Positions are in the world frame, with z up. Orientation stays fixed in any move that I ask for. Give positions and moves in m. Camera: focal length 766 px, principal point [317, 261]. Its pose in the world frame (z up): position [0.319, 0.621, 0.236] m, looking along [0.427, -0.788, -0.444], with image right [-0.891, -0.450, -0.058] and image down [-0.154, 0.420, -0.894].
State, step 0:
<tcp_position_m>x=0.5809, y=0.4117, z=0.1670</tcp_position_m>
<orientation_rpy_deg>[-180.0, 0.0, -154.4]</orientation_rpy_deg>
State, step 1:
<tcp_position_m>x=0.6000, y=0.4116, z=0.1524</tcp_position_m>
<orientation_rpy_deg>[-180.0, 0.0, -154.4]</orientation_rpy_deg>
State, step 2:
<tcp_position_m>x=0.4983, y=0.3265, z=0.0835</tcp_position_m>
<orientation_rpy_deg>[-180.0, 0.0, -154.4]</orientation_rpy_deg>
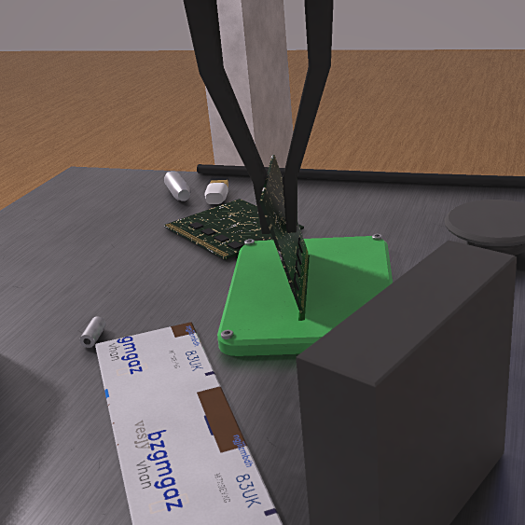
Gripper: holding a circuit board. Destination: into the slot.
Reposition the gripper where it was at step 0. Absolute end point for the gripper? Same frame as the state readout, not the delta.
x=0.5809, y=0.4117, z=0.1670
